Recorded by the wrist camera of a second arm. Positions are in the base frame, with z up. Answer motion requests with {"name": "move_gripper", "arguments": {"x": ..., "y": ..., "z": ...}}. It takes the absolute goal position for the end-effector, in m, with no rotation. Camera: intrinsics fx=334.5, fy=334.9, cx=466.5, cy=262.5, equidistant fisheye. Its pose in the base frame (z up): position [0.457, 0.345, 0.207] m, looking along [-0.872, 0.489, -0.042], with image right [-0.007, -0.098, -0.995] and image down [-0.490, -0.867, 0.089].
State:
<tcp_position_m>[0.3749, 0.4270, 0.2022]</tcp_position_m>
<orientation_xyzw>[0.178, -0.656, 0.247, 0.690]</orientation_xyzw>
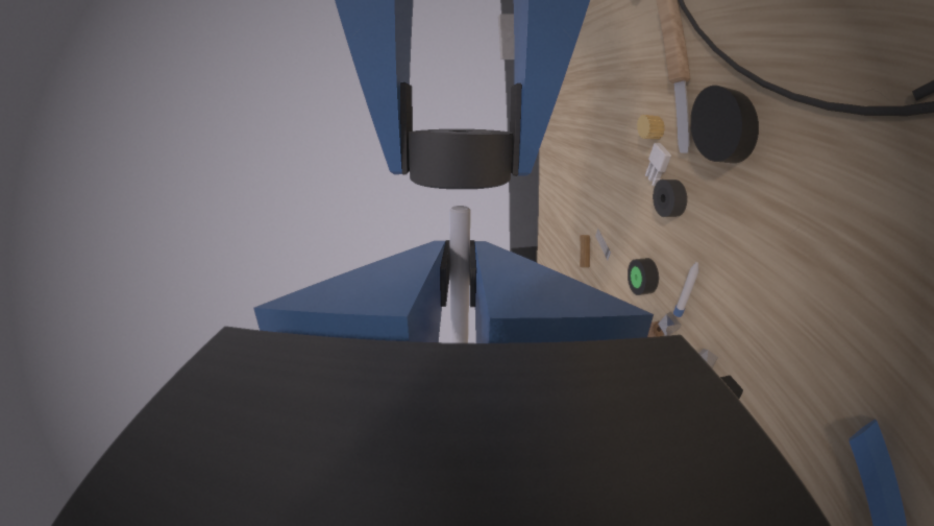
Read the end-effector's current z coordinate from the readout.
0.2022 m
